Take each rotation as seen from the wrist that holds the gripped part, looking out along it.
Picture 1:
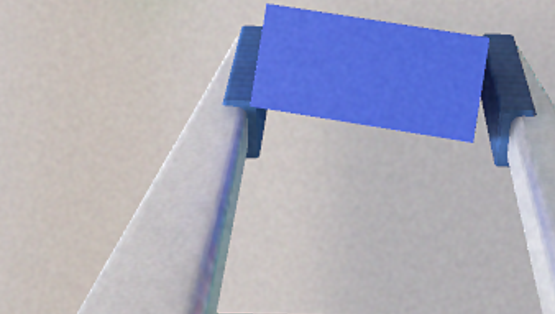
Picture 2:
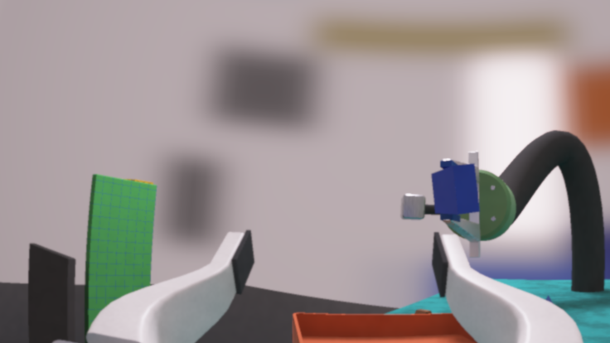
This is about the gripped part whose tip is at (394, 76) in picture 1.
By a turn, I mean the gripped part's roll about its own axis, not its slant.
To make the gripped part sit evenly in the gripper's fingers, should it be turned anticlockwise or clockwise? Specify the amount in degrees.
7° anticlockwise
